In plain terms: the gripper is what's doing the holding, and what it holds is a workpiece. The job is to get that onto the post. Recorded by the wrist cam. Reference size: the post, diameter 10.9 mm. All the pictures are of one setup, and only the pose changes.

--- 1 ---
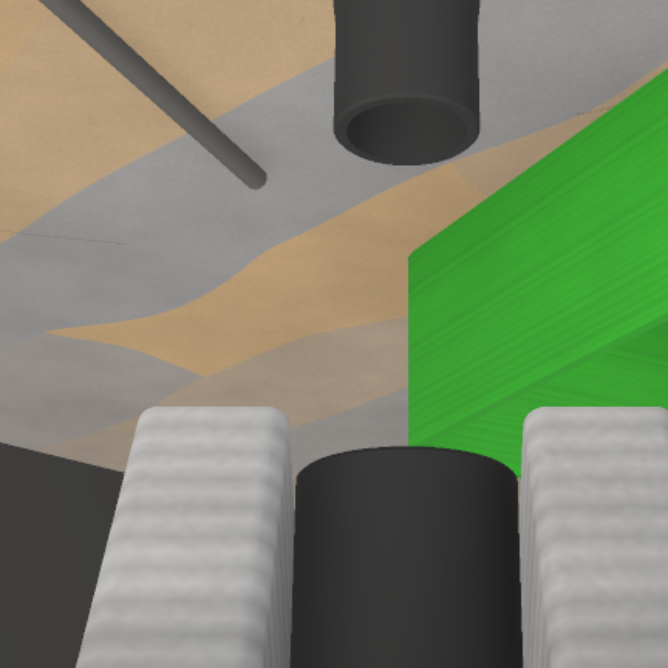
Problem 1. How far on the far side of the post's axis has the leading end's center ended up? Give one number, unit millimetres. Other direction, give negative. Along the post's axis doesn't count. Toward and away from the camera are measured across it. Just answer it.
0
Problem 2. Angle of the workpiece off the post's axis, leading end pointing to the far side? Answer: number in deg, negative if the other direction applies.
0
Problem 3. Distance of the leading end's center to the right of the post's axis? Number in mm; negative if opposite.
0
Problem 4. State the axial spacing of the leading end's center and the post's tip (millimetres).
26 mm

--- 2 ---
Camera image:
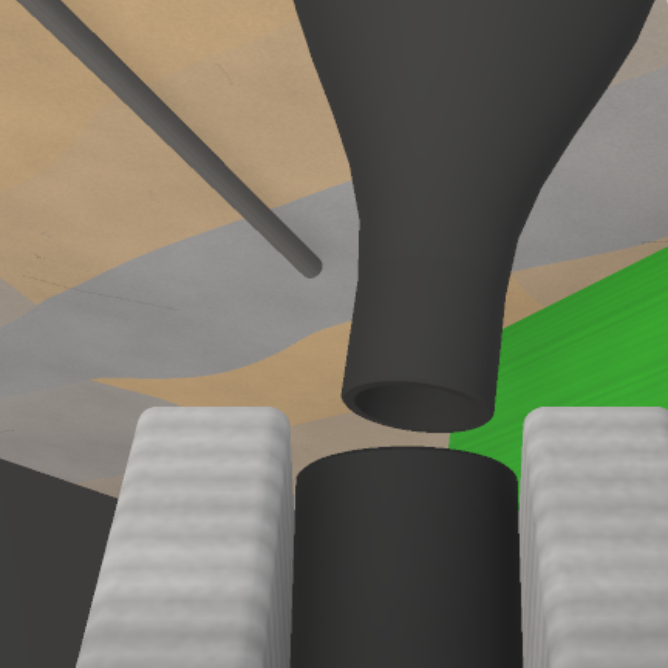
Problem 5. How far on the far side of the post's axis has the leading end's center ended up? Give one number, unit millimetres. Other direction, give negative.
-3
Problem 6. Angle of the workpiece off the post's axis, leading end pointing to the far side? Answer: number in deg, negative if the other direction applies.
0
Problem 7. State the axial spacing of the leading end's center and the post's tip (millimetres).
6 mm
